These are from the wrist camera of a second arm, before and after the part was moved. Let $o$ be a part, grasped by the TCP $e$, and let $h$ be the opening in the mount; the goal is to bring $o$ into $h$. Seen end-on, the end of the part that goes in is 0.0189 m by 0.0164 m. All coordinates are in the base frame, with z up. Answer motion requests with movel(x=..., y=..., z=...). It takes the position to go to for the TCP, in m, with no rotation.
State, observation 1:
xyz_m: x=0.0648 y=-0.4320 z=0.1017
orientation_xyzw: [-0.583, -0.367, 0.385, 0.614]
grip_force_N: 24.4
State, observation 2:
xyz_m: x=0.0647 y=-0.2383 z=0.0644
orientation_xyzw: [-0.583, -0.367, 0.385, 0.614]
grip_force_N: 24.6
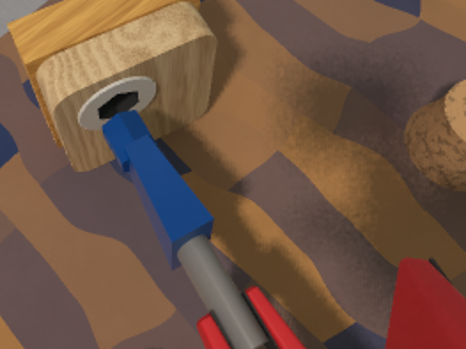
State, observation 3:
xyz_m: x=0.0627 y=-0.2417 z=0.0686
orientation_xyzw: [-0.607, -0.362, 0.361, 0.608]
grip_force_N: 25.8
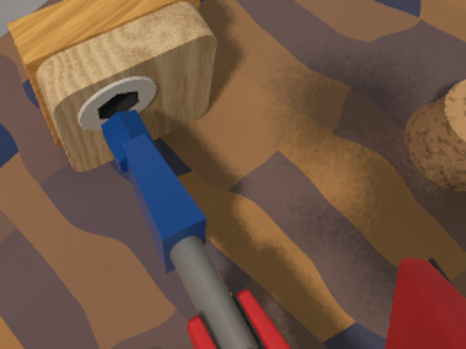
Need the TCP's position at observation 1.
x=0.0648 y=-0.4320 z=0.1017
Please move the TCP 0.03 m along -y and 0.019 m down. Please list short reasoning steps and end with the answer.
Now at x=0.0627 y=-0.2417 z=0.0686
Move by x=0.0000 y=-0.0300 z=-0.0190
x: 0.0627 + 0.0000 = 0.0627
y: -0.2417 - 0.0300 = -0.2717
z: 0.0686 - 0.0190 = 0.0496
Answer: movel(x=0.0627, y=-0.2717, z=0.0496)
